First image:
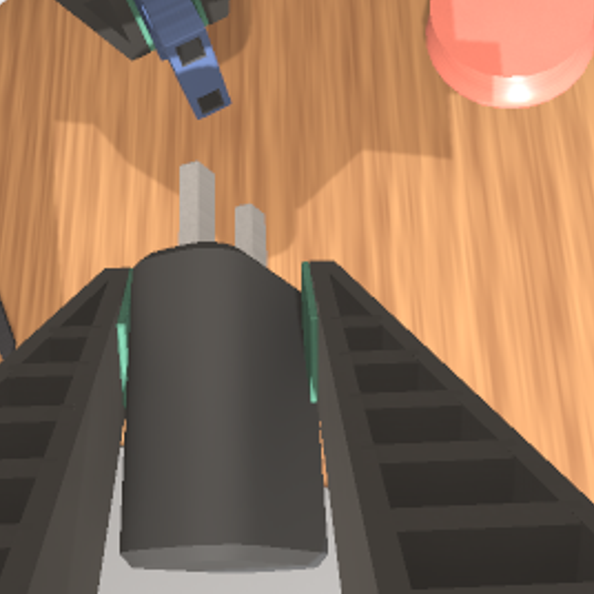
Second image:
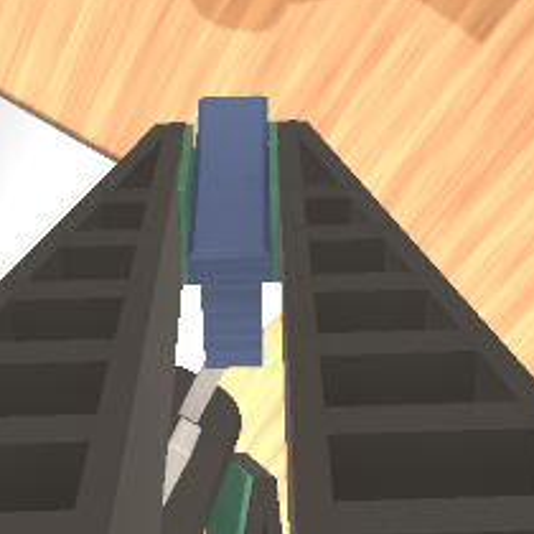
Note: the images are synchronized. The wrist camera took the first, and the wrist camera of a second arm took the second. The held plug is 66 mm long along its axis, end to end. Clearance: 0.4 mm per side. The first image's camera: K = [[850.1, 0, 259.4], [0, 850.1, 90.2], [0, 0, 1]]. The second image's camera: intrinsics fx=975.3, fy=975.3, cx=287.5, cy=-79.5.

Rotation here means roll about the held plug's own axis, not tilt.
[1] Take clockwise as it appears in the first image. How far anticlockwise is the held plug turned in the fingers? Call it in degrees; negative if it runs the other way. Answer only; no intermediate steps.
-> +26
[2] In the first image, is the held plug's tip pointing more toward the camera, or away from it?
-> away
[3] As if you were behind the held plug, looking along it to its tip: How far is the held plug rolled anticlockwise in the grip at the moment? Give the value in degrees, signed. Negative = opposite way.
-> +26
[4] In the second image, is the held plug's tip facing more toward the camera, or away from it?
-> toward
